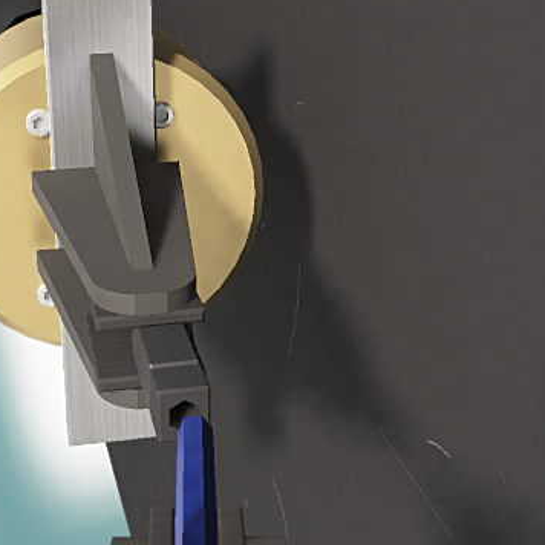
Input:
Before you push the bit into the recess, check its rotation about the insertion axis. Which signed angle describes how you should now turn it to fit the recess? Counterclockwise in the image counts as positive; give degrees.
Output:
+21.8°

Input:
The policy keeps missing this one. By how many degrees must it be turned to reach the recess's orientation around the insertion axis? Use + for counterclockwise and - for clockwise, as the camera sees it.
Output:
21.8°

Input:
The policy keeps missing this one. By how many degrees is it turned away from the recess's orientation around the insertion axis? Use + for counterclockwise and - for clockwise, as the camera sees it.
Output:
-21.8°

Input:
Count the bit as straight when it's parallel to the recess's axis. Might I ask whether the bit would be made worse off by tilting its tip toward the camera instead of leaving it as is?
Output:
No

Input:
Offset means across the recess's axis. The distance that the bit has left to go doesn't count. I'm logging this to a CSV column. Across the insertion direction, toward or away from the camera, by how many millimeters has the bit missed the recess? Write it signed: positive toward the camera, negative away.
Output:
3.0

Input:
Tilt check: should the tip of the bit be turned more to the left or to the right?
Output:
left

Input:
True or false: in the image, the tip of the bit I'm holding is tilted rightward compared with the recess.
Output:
True
